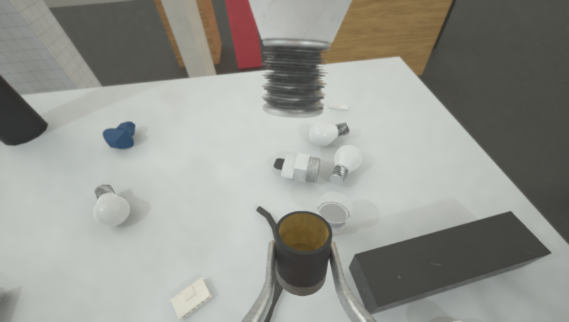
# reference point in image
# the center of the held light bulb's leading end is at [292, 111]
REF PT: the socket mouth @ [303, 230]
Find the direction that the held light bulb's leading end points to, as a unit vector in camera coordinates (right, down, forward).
[-0.05, 0.92, 0.39]
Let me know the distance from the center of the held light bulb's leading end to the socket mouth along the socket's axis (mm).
43
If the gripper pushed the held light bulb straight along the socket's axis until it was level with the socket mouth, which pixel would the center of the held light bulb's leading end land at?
[289, 226]
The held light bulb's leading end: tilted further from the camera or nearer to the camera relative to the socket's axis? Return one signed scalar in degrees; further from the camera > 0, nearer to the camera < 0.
-8.7
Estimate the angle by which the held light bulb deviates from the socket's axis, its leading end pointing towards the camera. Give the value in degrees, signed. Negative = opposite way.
8.7
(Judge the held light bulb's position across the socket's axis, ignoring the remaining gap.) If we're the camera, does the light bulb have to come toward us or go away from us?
toward us
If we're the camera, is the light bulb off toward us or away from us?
away from us
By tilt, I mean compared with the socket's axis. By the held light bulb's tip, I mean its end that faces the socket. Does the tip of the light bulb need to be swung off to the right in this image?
Yes.
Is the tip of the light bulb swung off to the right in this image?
No.
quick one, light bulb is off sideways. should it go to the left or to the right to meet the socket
to the right
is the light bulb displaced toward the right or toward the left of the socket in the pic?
toward the left
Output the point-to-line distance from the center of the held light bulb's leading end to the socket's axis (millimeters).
5
